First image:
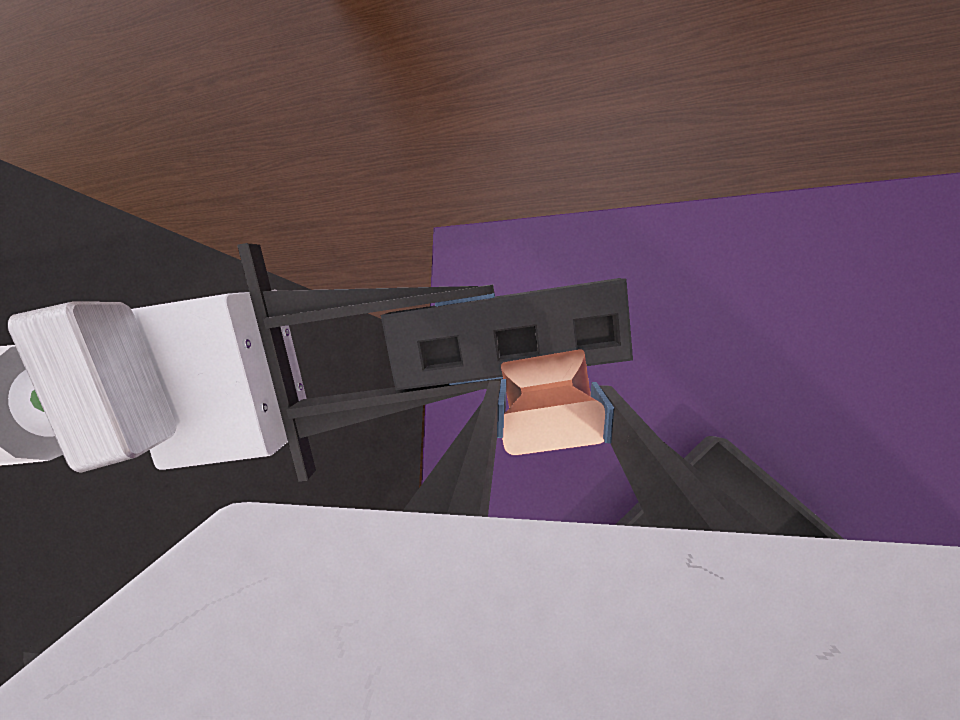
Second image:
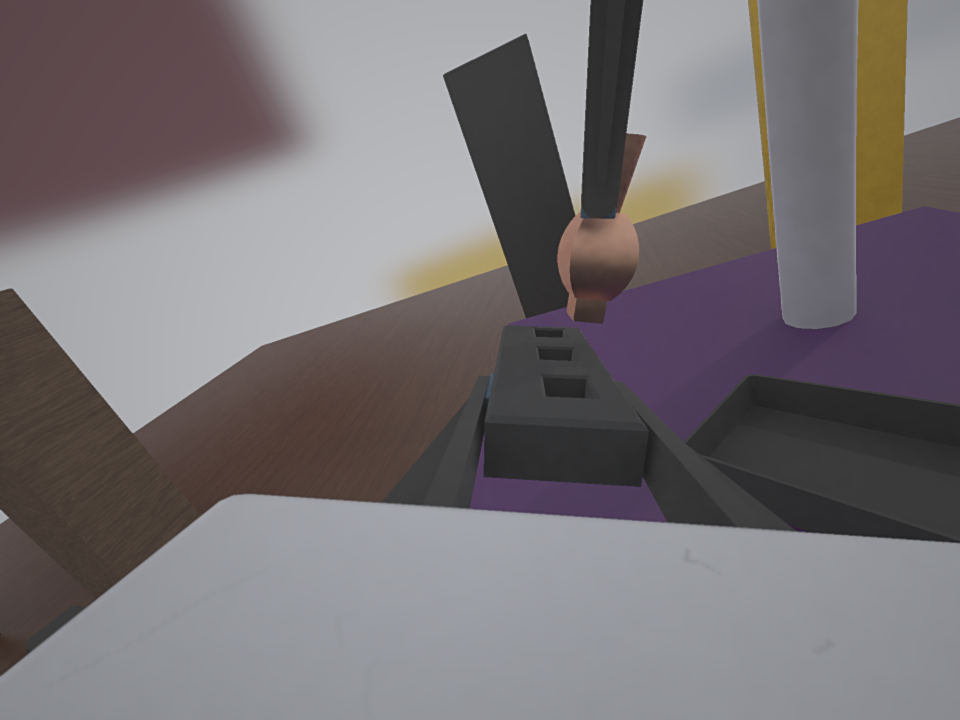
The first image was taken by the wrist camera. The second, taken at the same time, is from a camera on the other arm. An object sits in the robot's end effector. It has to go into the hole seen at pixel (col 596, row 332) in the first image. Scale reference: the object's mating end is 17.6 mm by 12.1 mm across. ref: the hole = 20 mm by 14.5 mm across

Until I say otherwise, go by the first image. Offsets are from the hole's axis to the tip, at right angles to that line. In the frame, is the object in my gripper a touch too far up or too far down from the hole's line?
down

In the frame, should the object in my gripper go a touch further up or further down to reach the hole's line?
up

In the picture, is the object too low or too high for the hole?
It's too low in the picture.

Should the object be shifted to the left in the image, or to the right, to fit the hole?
It should be shifted to the right.

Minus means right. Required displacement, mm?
-26.2 mm

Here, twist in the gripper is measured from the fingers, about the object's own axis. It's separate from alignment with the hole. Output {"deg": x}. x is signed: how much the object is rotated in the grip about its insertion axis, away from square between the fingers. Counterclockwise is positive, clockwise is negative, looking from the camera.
{"deg": 12}

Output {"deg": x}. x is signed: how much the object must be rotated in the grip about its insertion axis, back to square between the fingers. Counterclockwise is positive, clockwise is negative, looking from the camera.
{"deg": -12}

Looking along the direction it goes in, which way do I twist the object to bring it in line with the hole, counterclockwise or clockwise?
Twist it 3° clockwise.

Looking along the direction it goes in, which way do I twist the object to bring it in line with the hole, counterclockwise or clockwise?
Twist it 3° clockwise.

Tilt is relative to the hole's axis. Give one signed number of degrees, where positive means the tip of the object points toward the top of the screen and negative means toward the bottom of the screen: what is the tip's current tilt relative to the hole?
4
